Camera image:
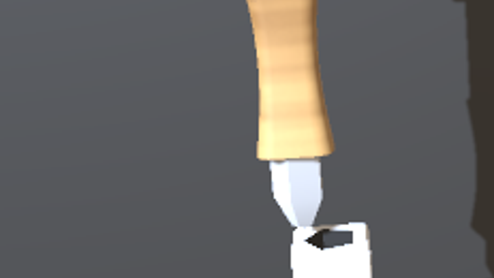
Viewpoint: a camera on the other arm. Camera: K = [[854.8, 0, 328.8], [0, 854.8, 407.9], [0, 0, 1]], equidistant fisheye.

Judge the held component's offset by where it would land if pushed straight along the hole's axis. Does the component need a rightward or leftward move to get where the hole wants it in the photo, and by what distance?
Rightward, 3.1 mm
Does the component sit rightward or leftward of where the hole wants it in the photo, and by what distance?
Leftward, 3.1 mm
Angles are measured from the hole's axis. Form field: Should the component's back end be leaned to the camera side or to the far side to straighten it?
The back end should be leaned 3° to the camera side.
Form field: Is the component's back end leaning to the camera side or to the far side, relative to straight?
The back end leans 3° to the far side.
